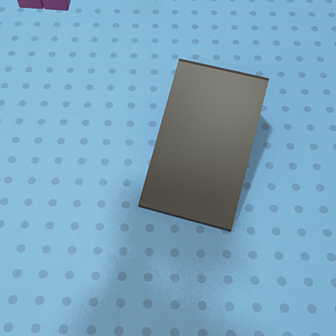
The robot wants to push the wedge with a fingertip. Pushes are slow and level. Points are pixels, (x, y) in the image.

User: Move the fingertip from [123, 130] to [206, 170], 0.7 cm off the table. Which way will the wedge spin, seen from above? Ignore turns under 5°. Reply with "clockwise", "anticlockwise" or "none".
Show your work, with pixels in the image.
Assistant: In the image, it goes mostly right.
The center of mass is at [207, 130].
The push's line passes below the center of mass.
Pushing right, below the center of mass, turns it counterclockwise.
Answer: anticlockwise
